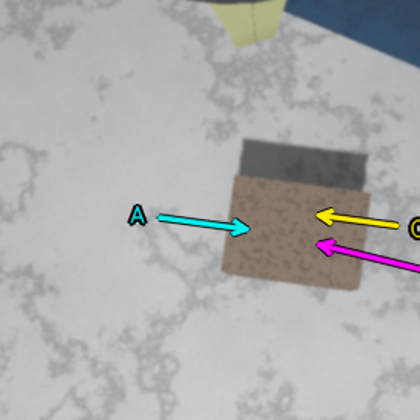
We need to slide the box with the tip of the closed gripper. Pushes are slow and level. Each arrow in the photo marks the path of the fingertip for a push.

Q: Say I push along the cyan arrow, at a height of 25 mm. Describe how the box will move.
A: It slides along with almost no turn.
